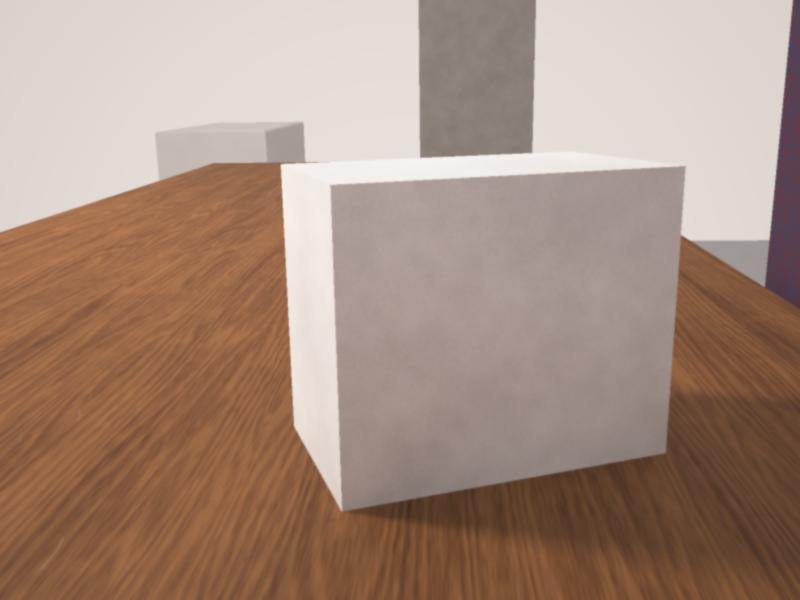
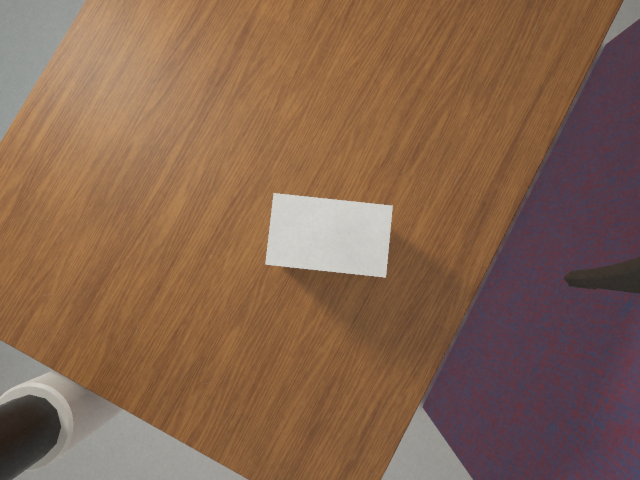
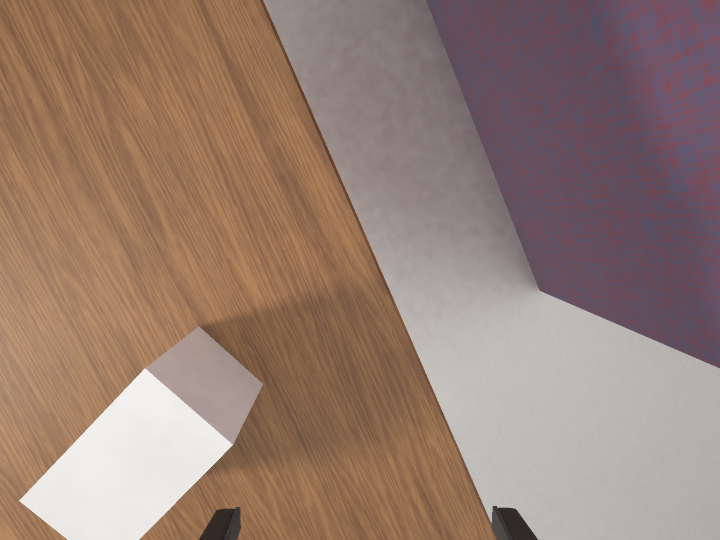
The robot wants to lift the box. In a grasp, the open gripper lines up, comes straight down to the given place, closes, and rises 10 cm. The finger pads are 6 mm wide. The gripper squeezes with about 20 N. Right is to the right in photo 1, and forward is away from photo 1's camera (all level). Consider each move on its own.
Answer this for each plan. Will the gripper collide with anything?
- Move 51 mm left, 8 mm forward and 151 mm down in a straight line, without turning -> No.
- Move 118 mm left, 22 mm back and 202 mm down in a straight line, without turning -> Yes.
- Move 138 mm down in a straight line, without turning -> No.
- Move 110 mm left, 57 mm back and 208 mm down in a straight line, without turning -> Yes.
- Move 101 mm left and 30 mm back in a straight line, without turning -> No.
